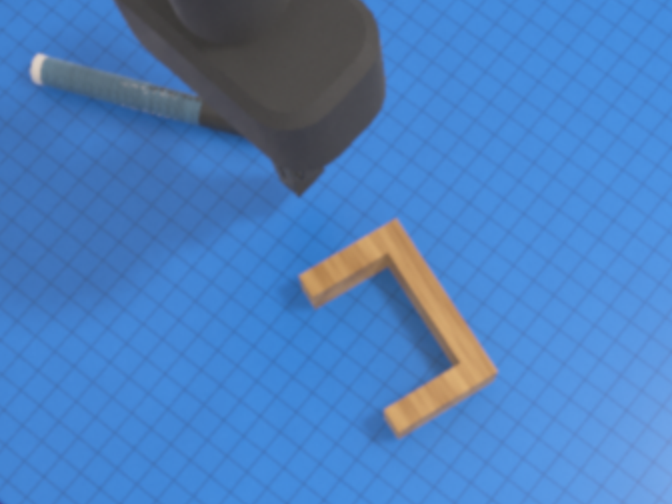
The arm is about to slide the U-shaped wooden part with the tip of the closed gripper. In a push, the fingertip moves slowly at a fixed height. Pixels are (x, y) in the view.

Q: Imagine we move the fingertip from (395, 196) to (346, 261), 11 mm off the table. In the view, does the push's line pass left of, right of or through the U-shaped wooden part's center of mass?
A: Left of it

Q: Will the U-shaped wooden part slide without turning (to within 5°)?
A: No.
